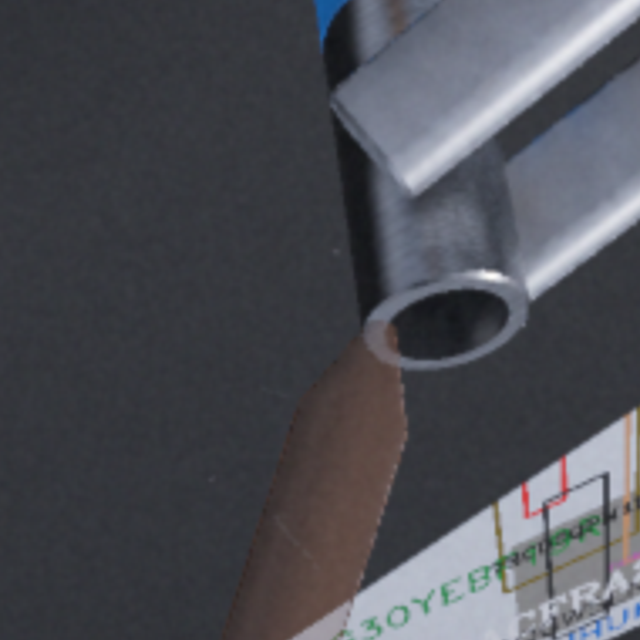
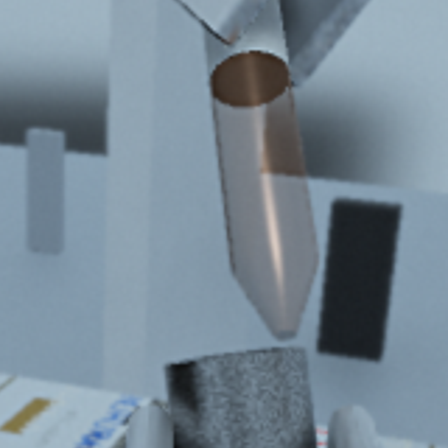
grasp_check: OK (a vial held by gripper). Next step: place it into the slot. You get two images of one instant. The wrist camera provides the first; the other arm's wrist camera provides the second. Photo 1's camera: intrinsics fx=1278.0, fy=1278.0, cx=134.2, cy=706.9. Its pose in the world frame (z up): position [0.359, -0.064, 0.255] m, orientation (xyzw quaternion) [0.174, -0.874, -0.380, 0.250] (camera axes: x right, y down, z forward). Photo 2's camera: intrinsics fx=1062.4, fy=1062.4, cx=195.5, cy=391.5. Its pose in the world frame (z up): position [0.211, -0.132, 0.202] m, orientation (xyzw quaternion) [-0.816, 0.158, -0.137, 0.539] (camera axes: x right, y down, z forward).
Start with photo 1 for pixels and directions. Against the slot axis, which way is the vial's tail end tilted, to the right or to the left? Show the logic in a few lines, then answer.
Leading end at (382, 326)
20 mm back along its center line: (320, 517)
If it were straight, that would be at (409, 511)
The difference has a component of 89.8 px to the left
At about 10.7 px/mm, that's 89.8 / 10.7 = 8.4 mm
Its tail end leans asin(8.4 / 20) = 25° that way, so its leading end points to the right
=> left

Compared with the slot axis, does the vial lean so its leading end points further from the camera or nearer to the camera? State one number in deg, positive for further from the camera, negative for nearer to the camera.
-5

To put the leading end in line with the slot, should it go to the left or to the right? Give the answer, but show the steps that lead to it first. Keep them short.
Leading end at (382, 326), slot at (446, 326)
Gap along the axis ≈ 1.7 mm
Pushed straight in, it lands at (380, 312)
Its miss has a component of 63.4 px to the left
Scale that way ≈ 10.39 px/mm
Offset = 63.4 / 10.39 = 6.1 mm
=> right

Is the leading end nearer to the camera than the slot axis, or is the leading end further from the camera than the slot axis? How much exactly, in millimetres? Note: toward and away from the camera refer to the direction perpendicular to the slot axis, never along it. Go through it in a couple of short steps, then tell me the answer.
Photo 1: leading end at (382, 326), slot at (446, 326)
Photo 2: leading end at (284, 335), slot at (233, 354)
Let g be the gap along the axis, d the offset away from photo 1's camera, and s the offset to the right in photo 1
s ≈ -6.1 mm
In photo 1 it looks -1.3 mm out along the axis: 0.85 g + 0.52 d + 0.01 s = -1.3
In photo 2 it looks 6.4 mm across the axis (right is positive): -0.98 d - 0.22 s = 6.4
Solving: g = 1.7 mm, d = -5.2 mm
=> 5.2 mm nearer
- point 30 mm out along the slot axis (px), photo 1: (491, 602)
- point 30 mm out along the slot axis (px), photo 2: (202, 96)
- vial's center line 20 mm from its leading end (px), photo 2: (266, 198)
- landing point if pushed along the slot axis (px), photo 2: (286, 349)

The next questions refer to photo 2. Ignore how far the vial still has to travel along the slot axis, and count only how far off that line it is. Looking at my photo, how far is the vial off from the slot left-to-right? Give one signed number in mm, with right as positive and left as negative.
+6.2 mm

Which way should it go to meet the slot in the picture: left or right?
Left
